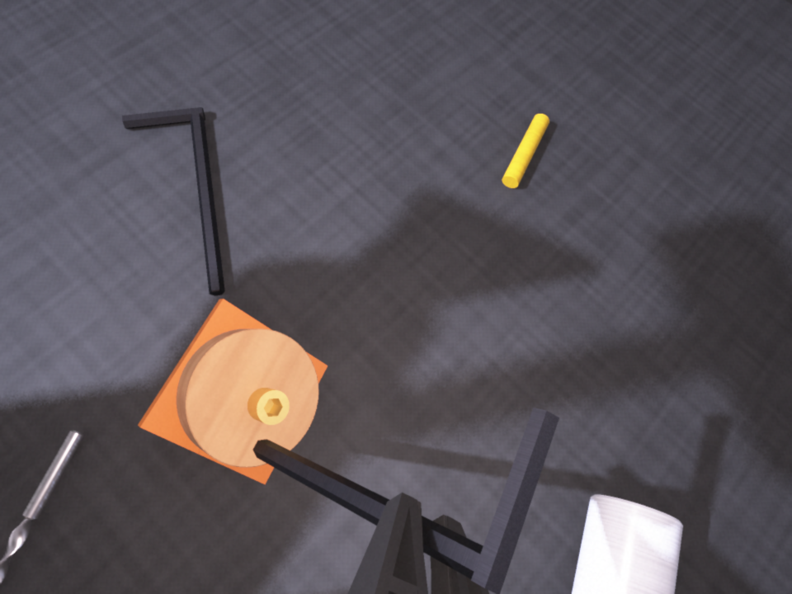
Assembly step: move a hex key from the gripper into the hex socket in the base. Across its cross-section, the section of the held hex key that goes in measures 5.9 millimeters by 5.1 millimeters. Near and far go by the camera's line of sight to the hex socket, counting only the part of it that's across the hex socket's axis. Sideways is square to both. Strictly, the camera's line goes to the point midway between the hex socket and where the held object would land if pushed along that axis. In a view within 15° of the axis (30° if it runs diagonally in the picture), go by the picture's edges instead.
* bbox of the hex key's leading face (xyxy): [252, 438, 269, 457]
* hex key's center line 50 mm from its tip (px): [366, 503]
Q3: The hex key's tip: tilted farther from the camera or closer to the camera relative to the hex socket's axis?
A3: closer
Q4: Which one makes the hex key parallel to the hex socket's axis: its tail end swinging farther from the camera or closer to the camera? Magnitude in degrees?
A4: closer, 7.4°
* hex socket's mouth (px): [273, 407]
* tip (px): [261, 447]
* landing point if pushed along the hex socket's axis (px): [258, 446]
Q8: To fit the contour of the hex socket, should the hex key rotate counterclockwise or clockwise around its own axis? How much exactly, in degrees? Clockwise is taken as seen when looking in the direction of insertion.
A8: 0.0°
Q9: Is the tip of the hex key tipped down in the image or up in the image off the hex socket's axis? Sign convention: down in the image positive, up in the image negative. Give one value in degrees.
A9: -1.0
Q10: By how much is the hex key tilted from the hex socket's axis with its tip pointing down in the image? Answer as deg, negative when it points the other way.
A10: -1.0
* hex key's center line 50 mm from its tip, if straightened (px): [347, 492]
